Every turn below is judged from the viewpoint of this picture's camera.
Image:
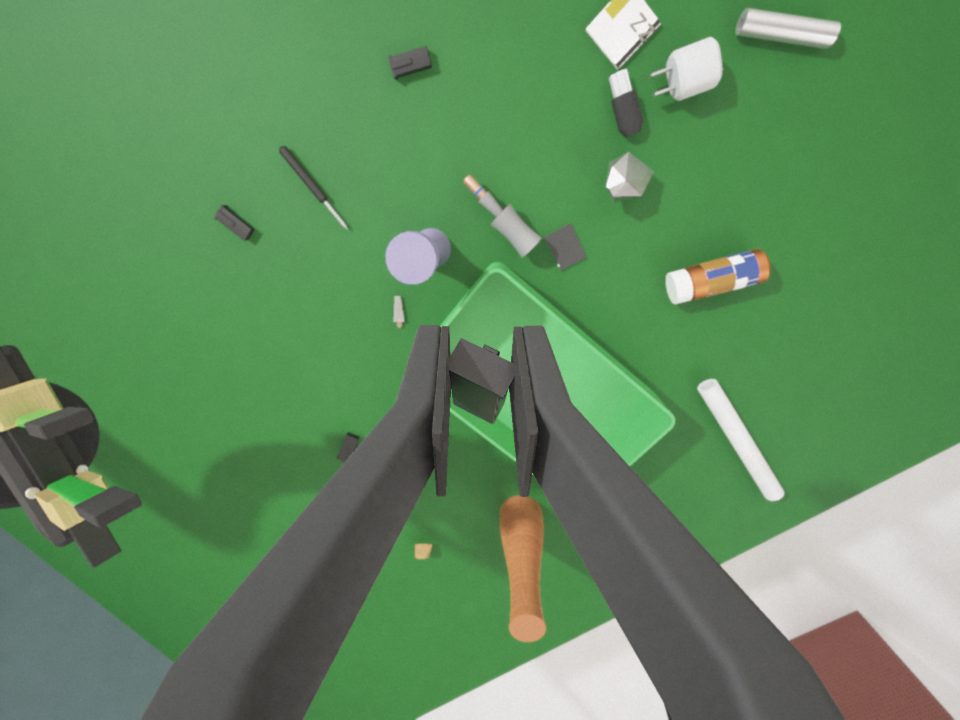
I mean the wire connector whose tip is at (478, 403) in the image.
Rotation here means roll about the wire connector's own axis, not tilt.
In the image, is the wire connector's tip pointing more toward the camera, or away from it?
Away
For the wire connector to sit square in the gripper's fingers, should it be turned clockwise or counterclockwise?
Counterclockwise
